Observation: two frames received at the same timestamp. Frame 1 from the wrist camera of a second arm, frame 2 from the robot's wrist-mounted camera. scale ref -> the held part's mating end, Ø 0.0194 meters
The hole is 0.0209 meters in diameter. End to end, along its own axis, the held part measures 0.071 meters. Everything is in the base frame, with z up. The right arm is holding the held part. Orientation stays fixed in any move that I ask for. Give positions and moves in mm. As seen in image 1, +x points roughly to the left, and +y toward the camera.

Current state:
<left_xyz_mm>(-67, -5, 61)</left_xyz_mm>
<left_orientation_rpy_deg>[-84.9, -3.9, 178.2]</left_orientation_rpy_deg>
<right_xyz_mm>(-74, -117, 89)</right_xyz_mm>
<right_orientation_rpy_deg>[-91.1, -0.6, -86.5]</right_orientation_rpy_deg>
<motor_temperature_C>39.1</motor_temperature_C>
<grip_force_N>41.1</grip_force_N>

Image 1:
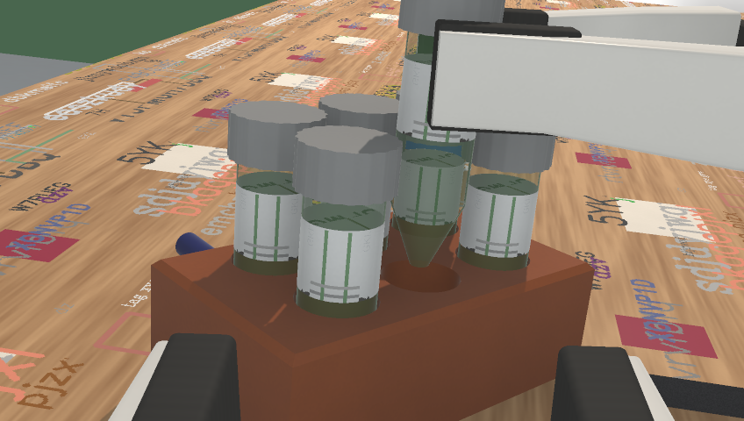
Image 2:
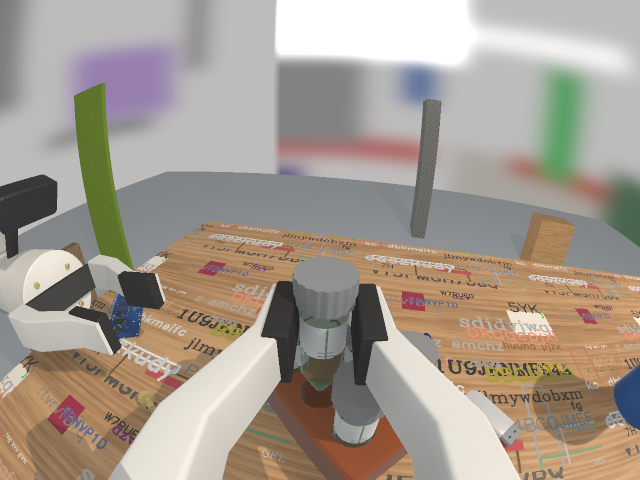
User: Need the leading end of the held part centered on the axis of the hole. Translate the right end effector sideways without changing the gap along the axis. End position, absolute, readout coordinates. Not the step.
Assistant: (-75, -117, 89)
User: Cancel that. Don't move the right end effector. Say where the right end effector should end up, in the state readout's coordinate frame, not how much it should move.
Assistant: (-74, -117, 89)
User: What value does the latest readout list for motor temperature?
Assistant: 39.1 C
